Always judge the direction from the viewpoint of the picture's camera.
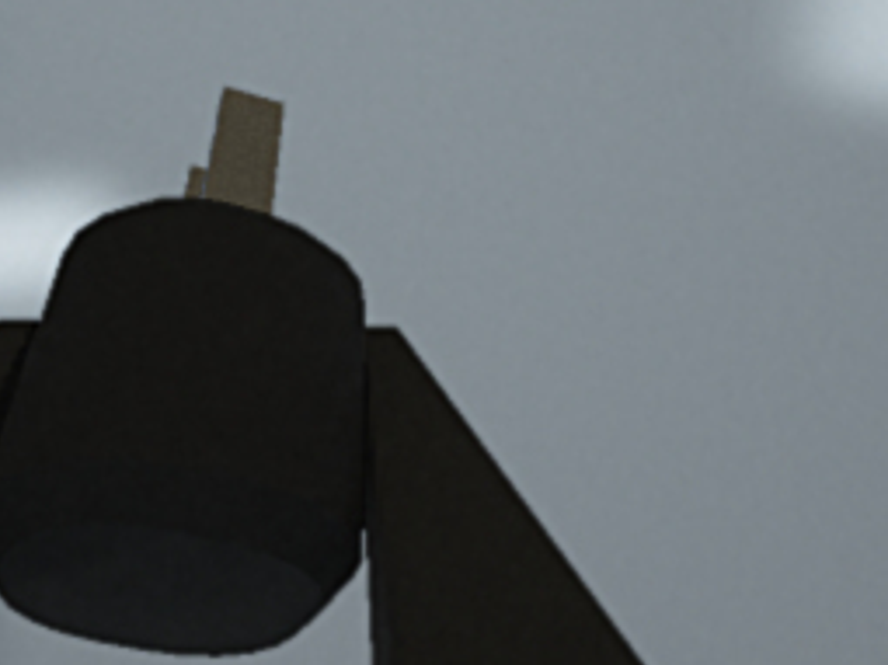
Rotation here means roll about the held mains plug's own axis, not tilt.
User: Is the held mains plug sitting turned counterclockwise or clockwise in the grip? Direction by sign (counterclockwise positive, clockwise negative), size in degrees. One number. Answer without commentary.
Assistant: -19
